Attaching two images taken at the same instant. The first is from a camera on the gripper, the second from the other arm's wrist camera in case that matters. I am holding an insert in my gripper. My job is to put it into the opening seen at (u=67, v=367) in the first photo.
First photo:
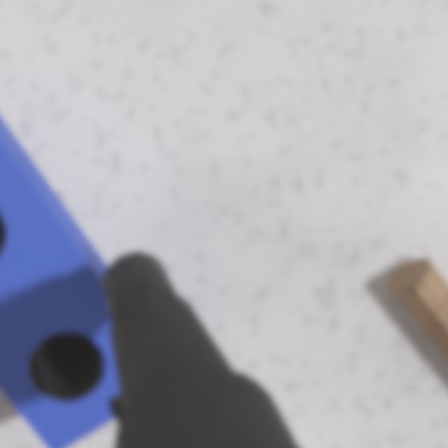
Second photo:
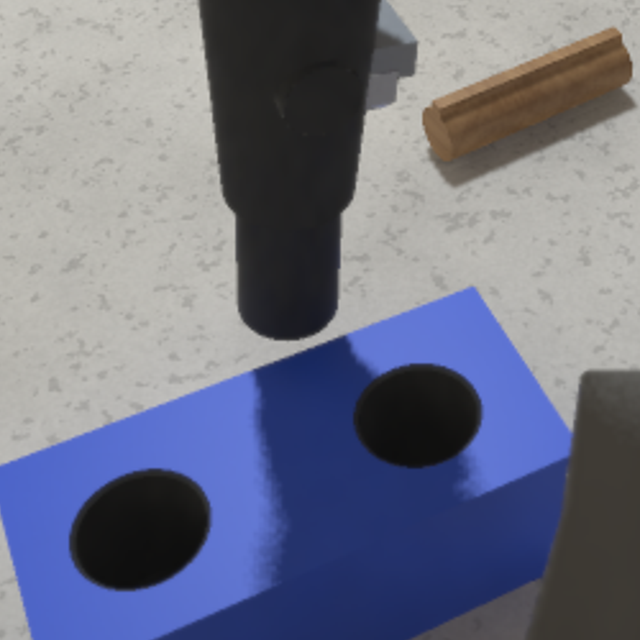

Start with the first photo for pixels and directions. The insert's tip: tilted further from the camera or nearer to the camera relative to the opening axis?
Nearer
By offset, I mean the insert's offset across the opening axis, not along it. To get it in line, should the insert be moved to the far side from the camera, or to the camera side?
To the far side from the camera, 14 mm.
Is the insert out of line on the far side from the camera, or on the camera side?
On the camera side, 14 mm.
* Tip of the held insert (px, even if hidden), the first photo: (133, 280)
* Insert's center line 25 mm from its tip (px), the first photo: (162, 351)
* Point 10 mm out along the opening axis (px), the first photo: (70, 390)
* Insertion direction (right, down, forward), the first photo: [0.00, -0.41, 0.91]
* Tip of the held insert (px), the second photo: (288, 306)
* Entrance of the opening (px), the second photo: (418, 413)
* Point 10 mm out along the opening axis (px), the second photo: (413, 354)
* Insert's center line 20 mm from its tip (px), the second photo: (289, 172)
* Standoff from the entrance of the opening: 3 mm
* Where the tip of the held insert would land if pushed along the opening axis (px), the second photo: (290, 321)
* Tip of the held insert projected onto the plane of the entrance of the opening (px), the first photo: (132, 275)
